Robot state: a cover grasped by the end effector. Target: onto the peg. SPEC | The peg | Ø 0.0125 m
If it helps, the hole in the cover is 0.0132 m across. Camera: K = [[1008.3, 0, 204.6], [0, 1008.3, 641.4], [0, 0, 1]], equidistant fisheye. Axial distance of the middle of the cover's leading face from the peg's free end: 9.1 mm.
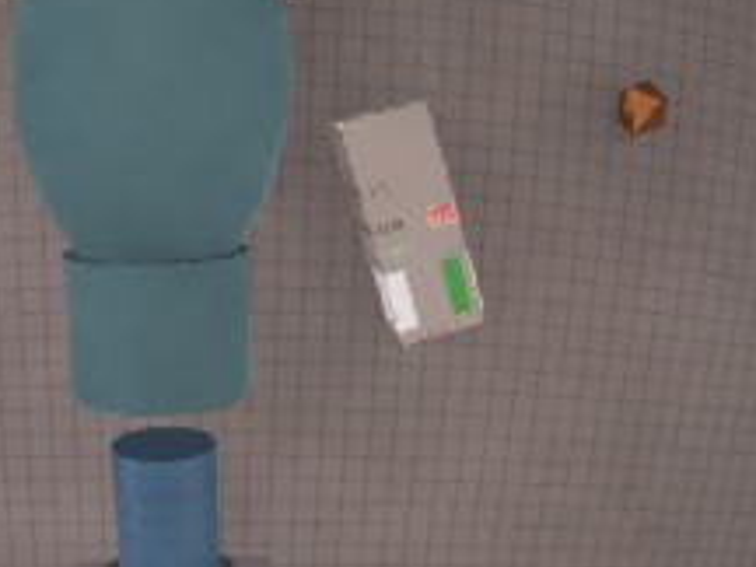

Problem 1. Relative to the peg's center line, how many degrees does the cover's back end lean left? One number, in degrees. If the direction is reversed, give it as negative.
0

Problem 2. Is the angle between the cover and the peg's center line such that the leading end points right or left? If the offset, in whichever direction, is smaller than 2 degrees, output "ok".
ok

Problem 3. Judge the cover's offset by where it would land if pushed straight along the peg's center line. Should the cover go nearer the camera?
No

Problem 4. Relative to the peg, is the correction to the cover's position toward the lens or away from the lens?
Away from the lens
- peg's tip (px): (163, 443)
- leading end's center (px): (161, 389)
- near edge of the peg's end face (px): (164, 461)
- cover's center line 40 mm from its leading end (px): (149, 15)
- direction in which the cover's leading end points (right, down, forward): [0.02, 0.86, 0.51]
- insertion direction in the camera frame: [0.02, 0.86, 0.52]
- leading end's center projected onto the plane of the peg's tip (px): (164, 467)
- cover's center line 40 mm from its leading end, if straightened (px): (146, 15)
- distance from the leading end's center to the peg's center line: 7.9 mm
